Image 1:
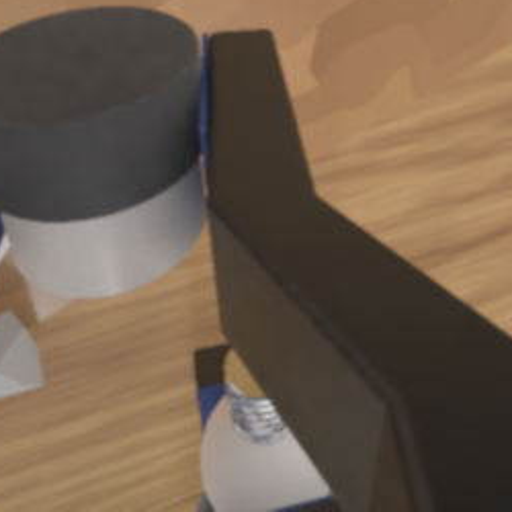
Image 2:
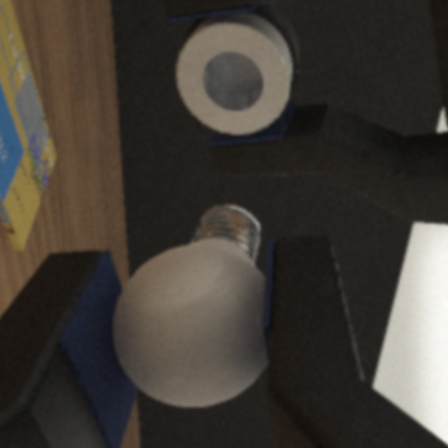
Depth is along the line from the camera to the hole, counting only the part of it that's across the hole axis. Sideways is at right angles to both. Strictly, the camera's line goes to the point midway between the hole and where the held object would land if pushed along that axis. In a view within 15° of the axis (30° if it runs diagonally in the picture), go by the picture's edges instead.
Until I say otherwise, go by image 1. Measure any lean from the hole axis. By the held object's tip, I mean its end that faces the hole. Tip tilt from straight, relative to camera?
3° toward the camera.
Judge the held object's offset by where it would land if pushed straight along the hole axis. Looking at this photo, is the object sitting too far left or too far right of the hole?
It's sitting too far right.
